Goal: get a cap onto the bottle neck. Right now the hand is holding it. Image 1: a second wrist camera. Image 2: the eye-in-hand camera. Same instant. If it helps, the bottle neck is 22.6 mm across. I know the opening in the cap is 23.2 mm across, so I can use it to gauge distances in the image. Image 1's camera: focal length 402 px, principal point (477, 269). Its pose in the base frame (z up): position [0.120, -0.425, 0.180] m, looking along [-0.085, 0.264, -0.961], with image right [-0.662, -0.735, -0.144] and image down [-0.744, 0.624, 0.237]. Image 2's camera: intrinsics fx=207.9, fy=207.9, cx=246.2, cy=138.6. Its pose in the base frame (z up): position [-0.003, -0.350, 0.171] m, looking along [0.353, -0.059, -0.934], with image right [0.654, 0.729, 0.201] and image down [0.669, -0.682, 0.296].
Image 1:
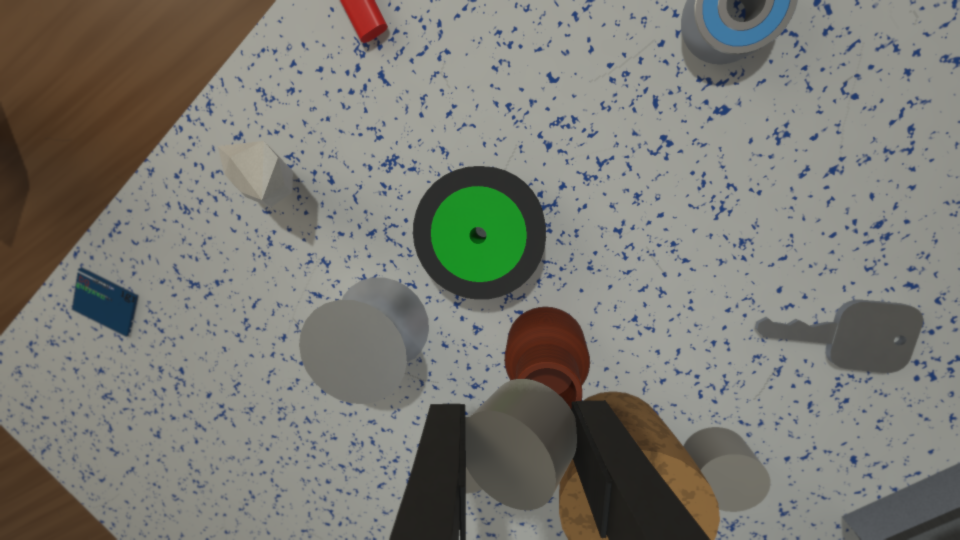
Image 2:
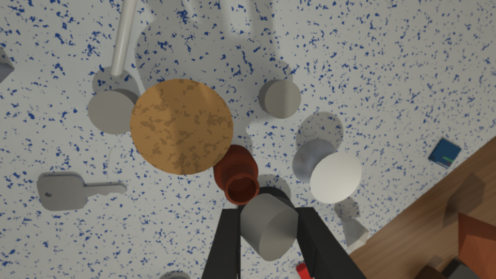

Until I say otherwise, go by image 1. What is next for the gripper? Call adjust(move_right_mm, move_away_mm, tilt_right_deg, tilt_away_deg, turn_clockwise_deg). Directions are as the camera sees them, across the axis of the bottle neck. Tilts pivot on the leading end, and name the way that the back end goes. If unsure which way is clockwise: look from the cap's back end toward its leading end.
adjust(4.6, 3.8, 23, 0, 0)
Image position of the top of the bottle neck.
(548, 393)
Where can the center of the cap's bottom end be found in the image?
(533, 422)
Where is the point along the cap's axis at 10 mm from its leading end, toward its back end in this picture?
(517, 443)
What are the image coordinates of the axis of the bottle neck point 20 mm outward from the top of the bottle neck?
(549, 430)
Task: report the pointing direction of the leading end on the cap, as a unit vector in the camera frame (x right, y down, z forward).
[0.52, -0.23, 0.82]
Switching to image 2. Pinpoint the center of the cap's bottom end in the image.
(258, 216)
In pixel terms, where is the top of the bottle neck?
(242, 189)
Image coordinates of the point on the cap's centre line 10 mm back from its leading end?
(270, 226)
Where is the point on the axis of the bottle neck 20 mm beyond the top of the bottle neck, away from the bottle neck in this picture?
(249, 209)
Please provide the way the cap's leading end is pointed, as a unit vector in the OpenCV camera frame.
[-0.57, -0.23, 0.79]
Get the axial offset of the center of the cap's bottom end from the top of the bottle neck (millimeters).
22
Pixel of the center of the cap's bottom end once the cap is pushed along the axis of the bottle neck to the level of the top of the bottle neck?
(249, 194)
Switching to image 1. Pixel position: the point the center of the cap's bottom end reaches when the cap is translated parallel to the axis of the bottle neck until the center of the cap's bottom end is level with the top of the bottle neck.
(534, 382)
